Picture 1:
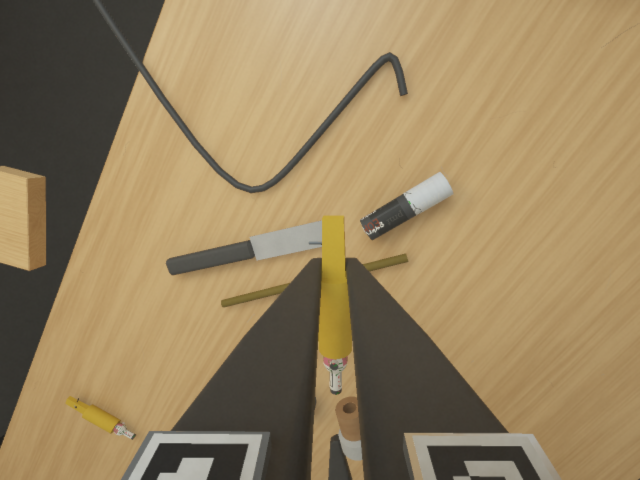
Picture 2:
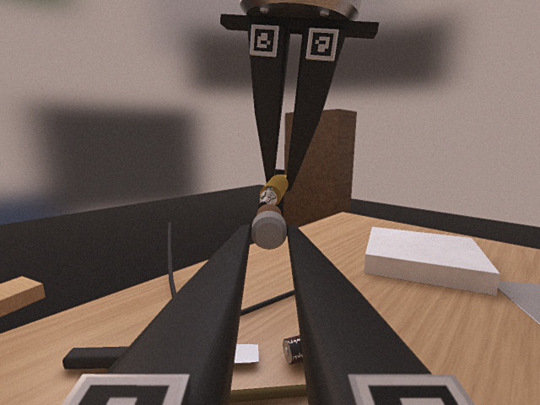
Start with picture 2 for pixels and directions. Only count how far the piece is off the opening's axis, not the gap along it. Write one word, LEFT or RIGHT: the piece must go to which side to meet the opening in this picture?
RIGHT

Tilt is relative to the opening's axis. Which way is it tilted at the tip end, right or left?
left

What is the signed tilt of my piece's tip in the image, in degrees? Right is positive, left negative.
-11°

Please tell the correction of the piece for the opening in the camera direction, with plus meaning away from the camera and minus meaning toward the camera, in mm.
+1 mm

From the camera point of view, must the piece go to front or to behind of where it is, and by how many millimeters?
To behind, 1 mm
